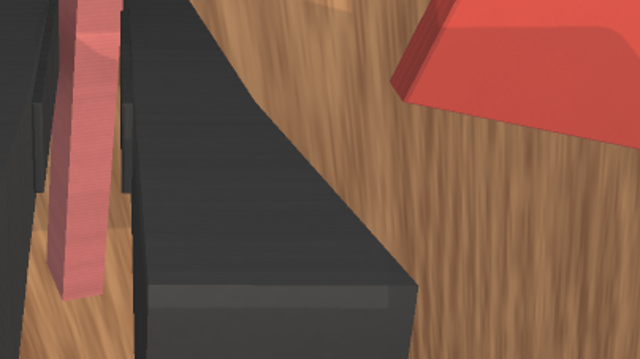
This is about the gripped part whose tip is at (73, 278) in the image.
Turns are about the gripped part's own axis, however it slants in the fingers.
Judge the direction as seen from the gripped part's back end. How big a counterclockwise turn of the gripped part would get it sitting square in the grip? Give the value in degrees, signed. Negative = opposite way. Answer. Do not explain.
-19.1
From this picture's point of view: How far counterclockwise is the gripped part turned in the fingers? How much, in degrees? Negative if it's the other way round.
19.1
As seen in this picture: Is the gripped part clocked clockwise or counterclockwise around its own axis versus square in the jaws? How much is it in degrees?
19.1 deg counterclockwise
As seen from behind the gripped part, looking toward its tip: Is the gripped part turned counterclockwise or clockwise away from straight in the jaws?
Counterclockwise
